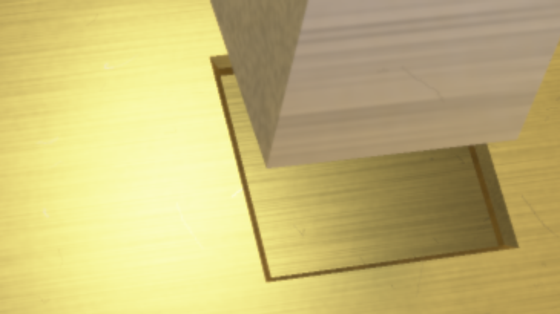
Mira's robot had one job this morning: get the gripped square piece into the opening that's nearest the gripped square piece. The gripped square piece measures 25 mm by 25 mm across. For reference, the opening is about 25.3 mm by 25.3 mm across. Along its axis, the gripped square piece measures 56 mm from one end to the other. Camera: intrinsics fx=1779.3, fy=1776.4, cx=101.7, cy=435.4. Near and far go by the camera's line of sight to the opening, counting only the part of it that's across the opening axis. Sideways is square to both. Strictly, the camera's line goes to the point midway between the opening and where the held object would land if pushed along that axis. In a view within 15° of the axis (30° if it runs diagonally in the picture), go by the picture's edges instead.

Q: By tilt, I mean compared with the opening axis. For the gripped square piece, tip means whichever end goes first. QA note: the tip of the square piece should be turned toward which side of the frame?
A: Left
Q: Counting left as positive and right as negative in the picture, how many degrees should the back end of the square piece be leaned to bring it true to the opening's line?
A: -3.8°
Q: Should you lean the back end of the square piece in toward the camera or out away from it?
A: toward
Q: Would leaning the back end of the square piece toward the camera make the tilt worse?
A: No
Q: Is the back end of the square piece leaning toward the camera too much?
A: No
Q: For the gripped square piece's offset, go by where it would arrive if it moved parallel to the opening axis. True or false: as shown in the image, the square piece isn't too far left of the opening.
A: False
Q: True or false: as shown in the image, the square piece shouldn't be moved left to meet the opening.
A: True
